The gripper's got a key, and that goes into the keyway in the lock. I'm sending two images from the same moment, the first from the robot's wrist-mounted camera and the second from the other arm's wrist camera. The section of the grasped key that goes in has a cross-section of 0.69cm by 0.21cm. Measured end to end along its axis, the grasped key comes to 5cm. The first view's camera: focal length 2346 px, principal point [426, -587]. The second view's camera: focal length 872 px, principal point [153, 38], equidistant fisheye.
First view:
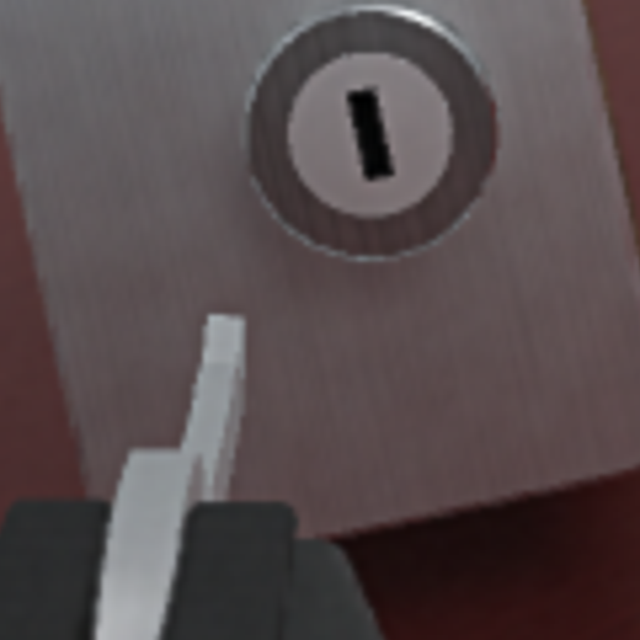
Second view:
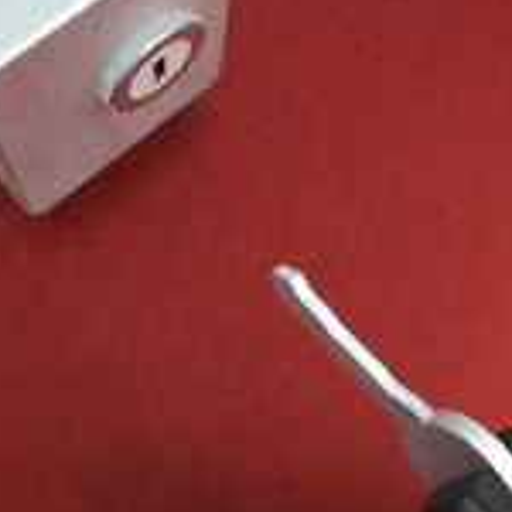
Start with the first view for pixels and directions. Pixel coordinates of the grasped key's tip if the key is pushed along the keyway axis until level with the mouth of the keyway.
[272, 163]
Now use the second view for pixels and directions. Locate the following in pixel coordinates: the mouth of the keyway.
[160, 69]
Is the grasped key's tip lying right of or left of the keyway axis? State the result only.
left
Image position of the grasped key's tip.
[276, 270]
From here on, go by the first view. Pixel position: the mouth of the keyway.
[370, 134]
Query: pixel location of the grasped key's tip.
[228, 344]
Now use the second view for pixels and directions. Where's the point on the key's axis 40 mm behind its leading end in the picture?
[459, 462]
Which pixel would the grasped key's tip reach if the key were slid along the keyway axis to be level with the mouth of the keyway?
[121, 100]
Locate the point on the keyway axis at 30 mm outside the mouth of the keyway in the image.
[287, 205]
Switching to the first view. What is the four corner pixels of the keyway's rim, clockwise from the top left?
[345, 92], [375, 86], [395, 175], [365, 182]
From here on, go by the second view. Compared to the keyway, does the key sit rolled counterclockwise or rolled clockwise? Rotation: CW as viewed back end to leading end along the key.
clockwise
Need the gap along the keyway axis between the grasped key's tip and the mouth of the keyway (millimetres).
36.3 mm
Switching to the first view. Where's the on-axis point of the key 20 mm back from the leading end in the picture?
[197, 485]
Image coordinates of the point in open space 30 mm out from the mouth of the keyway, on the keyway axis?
[354, 271]
